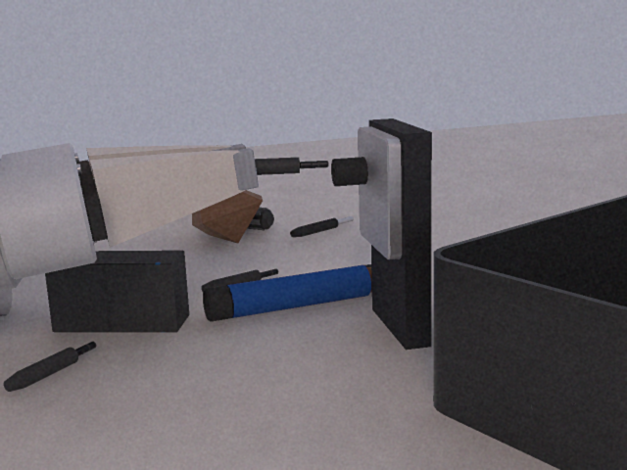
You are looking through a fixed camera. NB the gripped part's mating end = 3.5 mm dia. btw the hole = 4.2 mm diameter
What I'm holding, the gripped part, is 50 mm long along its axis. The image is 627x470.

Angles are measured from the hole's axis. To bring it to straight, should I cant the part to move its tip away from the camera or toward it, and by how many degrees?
Tip away from the camera, 6.8°
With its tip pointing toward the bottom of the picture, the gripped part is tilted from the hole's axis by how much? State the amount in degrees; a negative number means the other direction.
1.7
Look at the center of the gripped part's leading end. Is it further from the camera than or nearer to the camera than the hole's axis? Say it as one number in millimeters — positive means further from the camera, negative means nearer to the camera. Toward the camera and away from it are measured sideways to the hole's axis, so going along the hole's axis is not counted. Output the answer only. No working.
3.1
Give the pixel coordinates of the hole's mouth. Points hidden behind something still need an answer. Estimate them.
(334, 172)
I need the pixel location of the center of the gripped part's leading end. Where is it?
(328, 163)
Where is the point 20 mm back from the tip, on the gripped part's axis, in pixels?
(286, 165)
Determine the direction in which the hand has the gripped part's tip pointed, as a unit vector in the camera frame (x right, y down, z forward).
[1.00, -0.05, 0.08]
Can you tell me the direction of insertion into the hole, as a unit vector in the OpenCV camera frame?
[0.98, -0.09, 0.19]
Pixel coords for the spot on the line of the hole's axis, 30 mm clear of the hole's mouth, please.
(272, 177)
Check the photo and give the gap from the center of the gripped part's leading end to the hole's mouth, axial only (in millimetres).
1.9
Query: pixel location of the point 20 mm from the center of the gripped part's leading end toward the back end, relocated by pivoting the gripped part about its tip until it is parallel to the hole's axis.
(287, 166)
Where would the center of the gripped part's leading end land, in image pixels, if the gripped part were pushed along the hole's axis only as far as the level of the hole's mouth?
(332, 163)
